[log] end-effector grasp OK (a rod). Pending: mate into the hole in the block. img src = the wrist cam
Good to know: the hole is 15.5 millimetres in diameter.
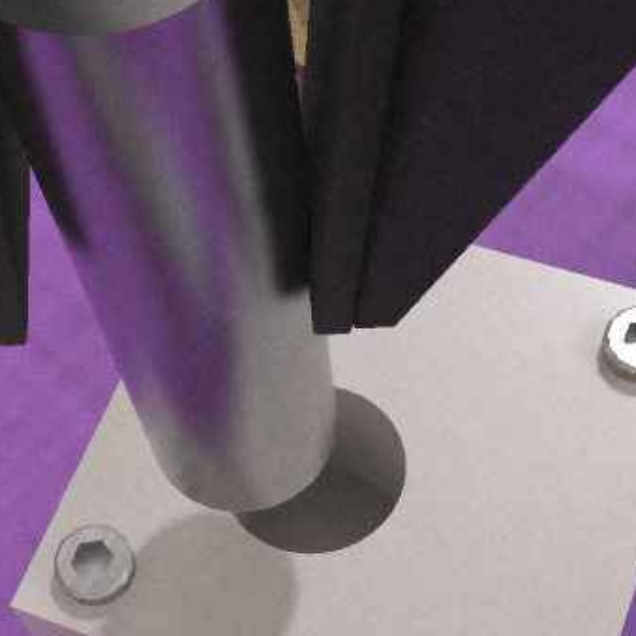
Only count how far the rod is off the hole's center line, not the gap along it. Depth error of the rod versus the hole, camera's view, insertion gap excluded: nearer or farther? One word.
nearer
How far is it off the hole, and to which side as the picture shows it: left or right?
4.7 mm to the left
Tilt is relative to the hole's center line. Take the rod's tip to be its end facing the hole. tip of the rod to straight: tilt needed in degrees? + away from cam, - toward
-2°
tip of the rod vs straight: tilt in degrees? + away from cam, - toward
+2°
